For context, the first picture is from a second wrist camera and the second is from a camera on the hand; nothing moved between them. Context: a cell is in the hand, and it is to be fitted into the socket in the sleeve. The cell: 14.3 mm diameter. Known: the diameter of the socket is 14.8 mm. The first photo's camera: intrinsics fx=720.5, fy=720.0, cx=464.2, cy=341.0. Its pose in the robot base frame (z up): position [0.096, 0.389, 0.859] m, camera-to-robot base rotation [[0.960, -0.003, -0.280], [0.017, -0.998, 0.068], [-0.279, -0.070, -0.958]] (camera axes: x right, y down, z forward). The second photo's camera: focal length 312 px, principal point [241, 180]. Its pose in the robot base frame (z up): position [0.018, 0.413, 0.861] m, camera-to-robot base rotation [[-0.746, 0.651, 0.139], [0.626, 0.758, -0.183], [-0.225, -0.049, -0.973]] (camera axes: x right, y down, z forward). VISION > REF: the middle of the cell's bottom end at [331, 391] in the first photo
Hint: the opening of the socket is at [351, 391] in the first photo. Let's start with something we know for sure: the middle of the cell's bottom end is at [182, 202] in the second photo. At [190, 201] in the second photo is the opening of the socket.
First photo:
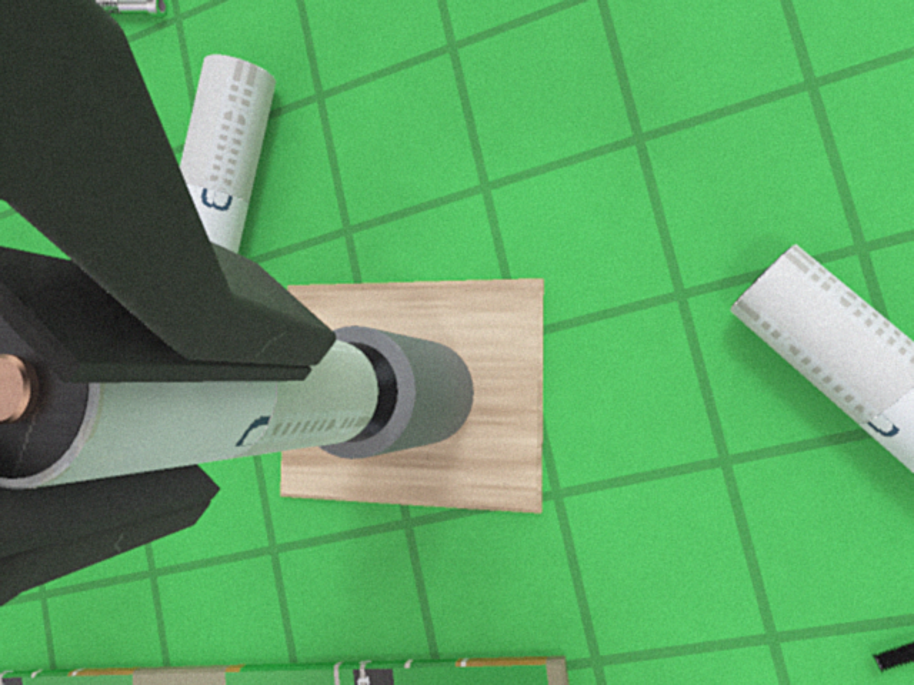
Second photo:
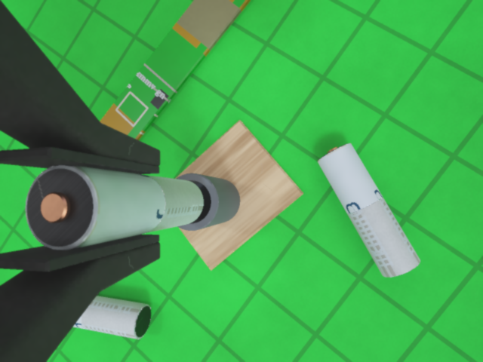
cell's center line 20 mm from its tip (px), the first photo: [249, 391]
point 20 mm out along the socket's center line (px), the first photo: [280, 391]
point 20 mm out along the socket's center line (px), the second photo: [163, 203]
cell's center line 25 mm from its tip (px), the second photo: [140, 203]
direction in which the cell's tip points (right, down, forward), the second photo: [0.22, 0.05, 0.97]
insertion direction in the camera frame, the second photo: [0.22, 0.05, 0.97]
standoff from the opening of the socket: 6.6 mm
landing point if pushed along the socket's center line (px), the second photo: [190, 201]
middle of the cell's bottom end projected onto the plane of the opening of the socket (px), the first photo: [351, 391]
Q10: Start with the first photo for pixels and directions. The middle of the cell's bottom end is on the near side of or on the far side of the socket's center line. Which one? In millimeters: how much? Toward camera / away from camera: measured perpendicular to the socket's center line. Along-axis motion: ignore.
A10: 0.0 mm
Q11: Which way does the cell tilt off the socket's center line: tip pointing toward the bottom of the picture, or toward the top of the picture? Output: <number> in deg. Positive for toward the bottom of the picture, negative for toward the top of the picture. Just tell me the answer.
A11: 0
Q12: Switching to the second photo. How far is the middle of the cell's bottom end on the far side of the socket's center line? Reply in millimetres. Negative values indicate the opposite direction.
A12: 0.0
